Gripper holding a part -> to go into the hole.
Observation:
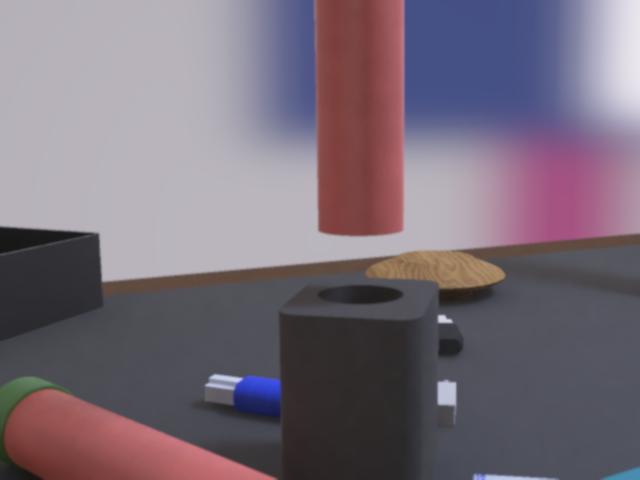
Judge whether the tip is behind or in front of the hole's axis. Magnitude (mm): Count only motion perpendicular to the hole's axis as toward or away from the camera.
0.2 mm in front
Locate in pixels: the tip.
(360, 229)
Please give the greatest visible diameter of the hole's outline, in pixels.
86
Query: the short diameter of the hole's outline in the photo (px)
19
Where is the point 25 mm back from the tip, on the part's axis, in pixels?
(360, 151)
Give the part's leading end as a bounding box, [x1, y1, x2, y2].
[318, 223, 403, 236]
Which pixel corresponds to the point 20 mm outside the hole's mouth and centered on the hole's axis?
(360, 233)
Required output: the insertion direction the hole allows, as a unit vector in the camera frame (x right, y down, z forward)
[0.02, 0.99, 0.16]
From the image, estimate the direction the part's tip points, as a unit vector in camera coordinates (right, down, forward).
[0.02, 0.99, 0.16]
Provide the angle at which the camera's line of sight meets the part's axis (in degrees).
81.4
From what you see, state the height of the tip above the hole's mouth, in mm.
21.4
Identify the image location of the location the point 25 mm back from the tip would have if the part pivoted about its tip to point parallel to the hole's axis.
(360, 151)
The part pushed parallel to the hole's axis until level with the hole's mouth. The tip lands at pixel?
(361, 294)
